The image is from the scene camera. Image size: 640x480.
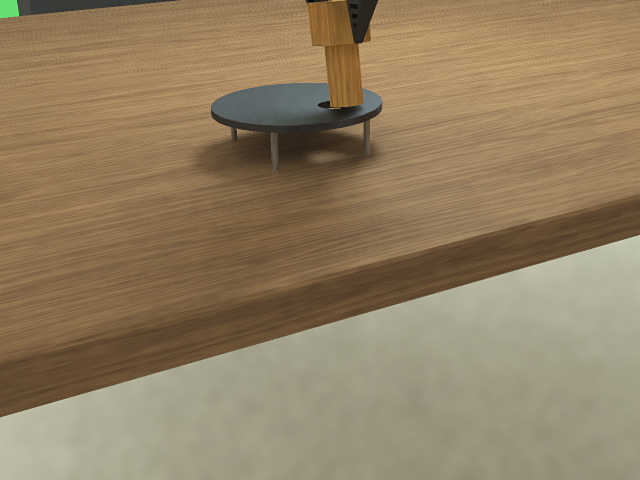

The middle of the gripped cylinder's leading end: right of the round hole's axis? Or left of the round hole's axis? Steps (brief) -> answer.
Tip at (346, 104), round hole at (334, 104)
Gap along the axis ≈ 2.8 mm
Pushed straight in, it lands at (346, 107)
Its miss has a component of 12.7 px right
Scale that way ≈ 1.32 px/mm
Offset = 12.7 / 1.32 = 9.6 mm
Answer: Right

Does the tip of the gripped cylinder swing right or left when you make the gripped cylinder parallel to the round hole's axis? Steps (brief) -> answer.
Tip at (346, 104)
50 mm back along its center line: (340, 36)
If it were straight, that would be at (345, 36)
The difference has a component of 5.0 px left
At about 1.37 px/mm, that's 5.0 / 1.37 = 3.6 mm
Its upper end leans asin(3.6 / 50) = 4° that way, so its tip points right
Answer: Left

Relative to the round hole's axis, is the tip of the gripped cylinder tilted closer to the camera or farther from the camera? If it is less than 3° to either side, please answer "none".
Closer

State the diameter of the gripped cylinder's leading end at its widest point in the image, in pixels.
33 px

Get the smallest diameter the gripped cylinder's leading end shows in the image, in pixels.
5 px

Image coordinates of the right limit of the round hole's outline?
(350, 104)

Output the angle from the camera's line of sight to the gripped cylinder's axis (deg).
82°

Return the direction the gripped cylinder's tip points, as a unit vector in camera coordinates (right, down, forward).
[0.10, 0.95, 0.29]

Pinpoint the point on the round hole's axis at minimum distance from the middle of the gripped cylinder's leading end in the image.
(334, 101)
